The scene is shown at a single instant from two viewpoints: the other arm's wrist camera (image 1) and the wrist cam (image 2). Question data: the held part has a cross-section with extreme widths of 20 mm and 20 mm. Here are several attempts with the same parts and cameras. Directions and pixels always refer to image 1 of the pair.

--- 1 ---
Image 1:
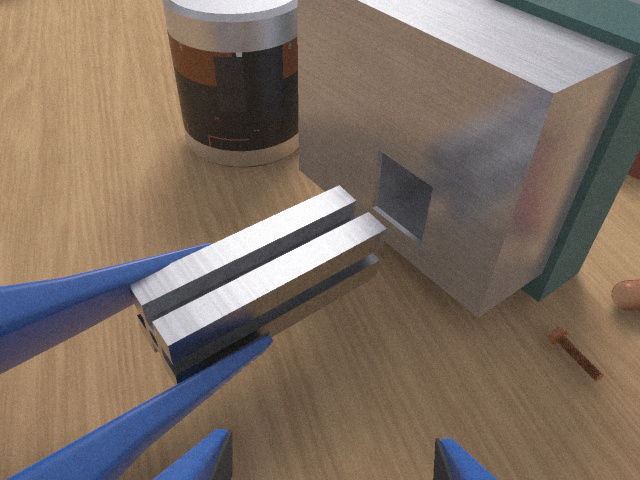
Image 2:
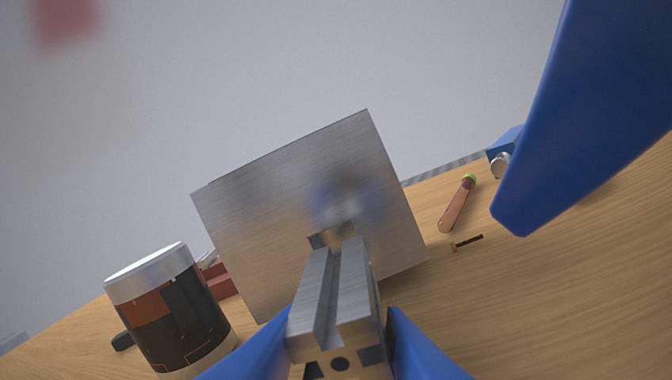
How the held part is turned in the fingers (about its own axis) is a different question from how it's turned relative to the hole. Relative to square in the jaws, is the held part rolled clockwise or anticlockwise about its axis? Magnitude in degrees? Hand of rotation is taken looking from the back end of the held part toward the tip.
Anticlockwise, 21 degrees
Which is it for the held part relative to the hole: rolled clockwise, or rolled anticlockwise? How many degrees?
Clockwise, 5 degrees
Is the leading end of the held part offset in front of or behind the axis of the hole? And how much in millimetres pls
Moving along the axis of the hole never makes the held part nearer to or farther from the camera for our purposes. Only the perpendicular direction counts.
In front, 0.1 mm
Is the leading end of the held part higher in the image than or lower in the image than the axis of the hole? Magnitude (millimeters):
Lower, 2.9 mm
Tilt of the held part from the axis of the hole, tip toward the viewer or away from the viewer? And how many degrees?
0 degrees
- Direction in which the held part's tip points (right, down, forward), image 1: [0.79, -0.41, 0.45]

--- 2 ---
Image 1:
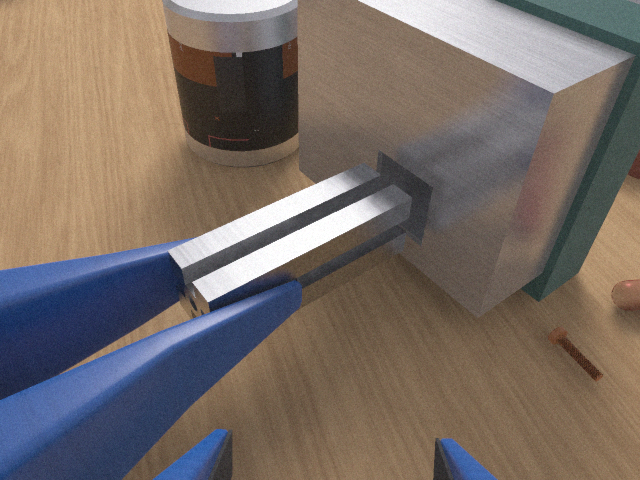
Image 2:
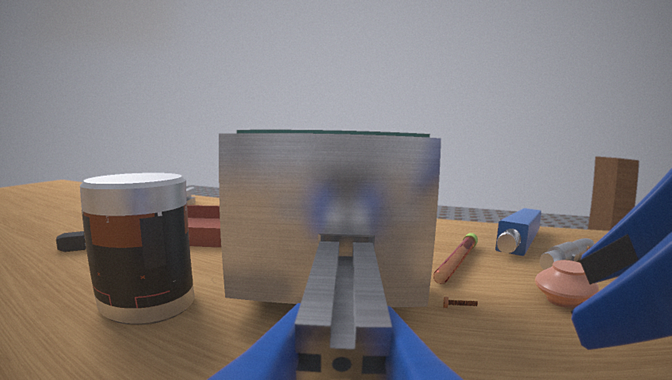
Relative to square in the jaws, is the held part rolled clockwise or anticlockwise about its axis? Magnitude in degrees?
0 degrees
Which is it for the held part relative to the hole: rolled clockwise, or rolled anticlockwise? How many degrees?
0 degrees
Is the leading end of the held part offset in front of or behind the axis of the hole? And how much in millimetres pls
0.0 mm
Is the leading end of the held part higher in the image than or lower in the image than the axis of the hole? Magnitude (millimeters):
0.0 mm
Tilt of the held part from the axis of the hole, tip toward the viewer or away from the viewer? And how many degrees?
0 degrees
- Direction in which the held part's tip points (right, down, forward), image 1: [0.80, -0.40, 0.45]

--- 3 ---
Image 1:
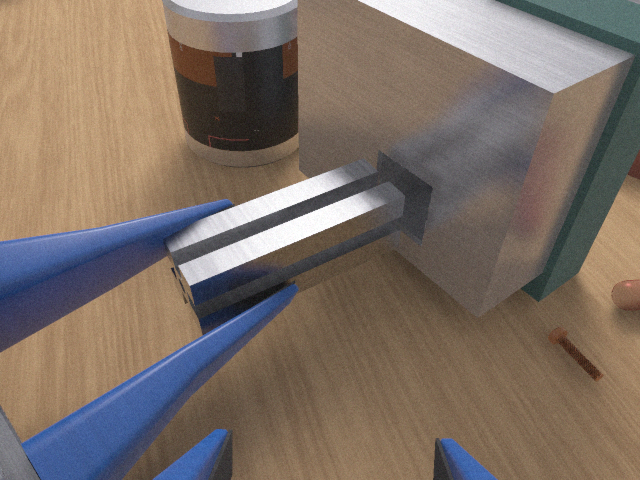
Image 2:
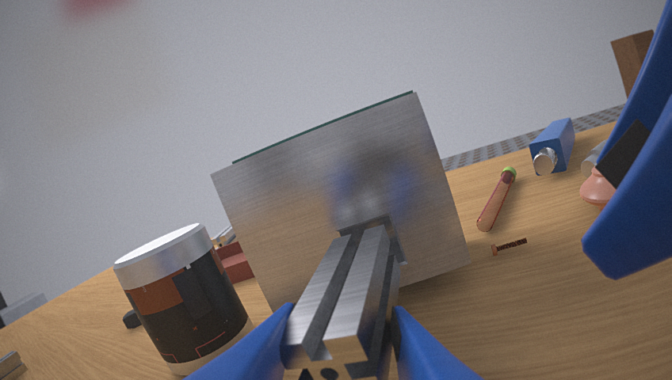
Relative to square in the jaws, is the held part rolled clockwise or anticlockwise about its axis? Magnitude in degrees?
Anticlockwise, 23 degrees
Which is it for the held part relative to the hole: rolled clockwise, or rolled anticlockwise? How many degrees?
0 degrees
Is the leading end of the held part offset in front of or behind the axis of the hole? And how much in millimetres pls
Behind, 1.4 mm
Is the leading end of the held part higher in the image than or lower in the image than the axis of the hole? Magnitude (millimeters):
Higher, 1.3 mm
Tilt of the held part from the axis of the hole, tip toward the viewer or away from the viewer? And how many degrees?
Toward, 6 degrees
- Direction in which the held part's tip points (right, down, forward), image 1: [0.86, -0.36, 0.36]

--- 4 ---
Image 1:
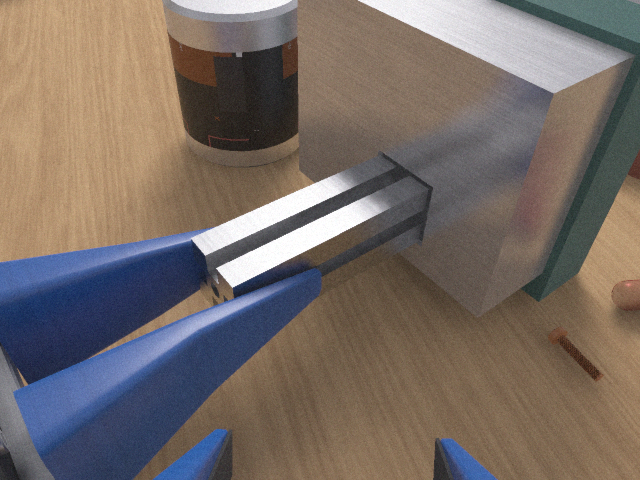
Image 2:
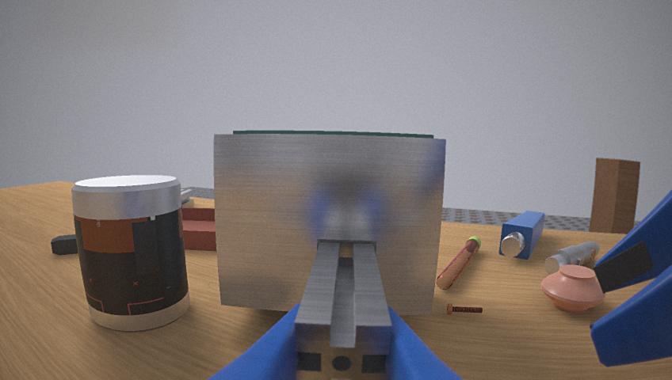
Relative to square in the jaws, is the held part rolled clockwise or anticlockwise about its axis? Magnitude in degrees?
0 degrees
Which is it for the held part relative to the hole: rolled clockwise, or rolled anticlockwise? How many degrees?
0 degrees
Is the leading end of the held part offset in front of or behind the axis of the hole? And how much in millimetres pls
Behind, 0.1 mm
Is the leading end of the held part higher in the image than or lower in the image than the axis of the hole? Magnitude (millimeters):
Higher, 0.2 mm
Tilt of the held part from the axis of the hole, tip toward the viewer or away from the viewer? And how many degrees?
0 degrees
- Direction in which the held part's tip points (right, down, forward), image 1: [0.80, -0.40, 0.45]

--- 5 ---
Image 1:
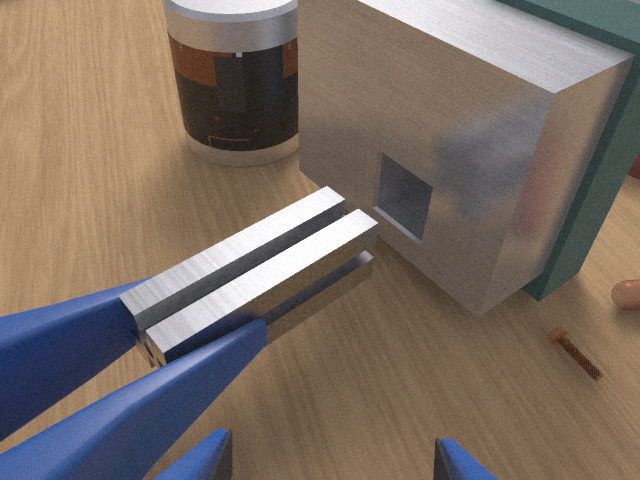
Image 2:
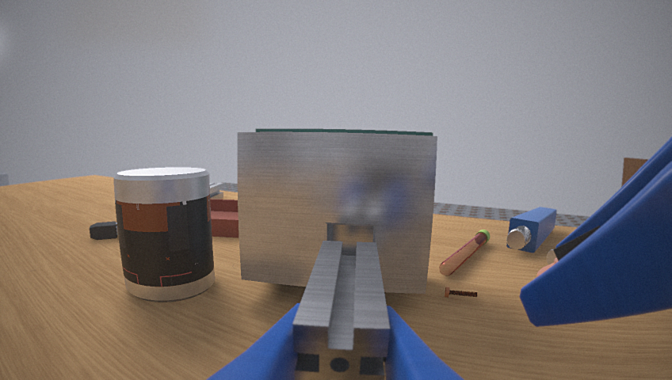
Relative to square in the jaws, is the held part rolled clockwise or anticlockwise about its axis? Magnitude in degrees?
0 degrees
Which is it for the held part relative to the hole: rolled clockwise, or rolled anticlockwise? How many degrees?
0 degrees
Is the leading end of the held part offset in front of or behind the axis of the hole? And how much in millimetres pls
In front, 0.6 mm
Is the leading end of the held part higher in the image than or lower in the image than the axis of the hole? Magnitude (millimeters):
Lower, 1.8 mm
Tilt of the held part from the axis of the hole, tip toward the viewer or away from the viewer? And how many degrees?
Away, 2 degrees
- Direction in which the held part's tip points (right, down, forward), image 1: [0.76, -0.44, 0.48]
